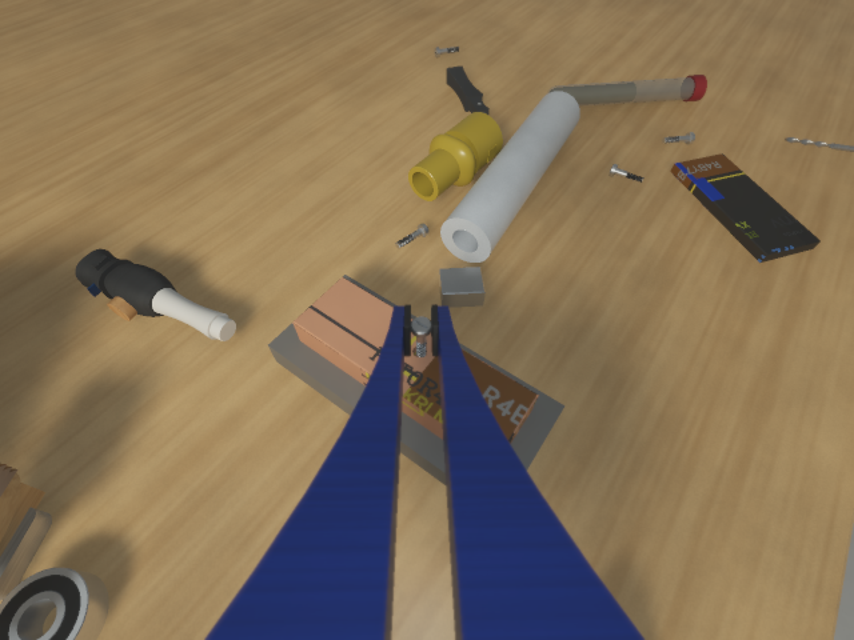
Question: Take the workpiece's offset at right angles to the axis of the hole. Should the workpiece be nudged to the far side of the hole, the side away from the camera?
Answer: Yes
